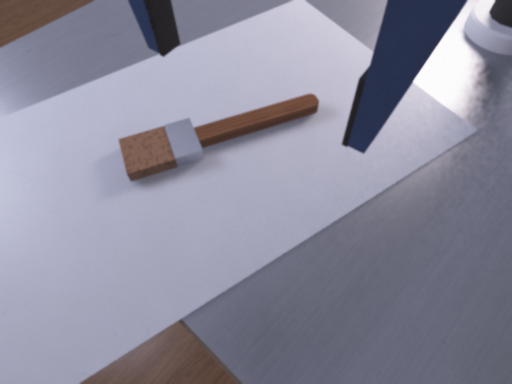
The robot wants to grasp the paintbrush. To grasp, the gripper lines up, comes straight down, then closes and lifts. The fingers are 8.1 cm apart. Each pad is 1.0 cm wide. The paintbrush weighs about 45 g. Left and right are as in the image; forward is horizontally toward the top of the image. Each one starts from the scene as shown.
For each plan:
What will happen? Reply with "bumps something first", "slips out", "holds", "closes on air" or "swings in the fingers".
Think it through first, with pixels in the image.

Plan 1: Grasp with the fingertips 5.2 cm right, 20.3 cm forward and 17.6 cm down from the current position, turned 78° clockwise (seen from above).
Open fingertips: [293, 110] and [319, 62]
Their height above the table: 0.8 cm
Way in: a finger hits the paintbrush at [289, 106].
Answer: bumps something first

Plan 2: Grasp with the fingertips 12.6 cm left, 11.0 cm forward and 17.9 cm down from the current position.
Open fingertips: [96, 140] and [156, 178]
Their height above the table: 0.4 cm
Way in: clear.
The fingers overlap it by 0.8 cm from their tips.
They meet a corner or a slope.
That's too steep for friction to hold.
Answer: slips out
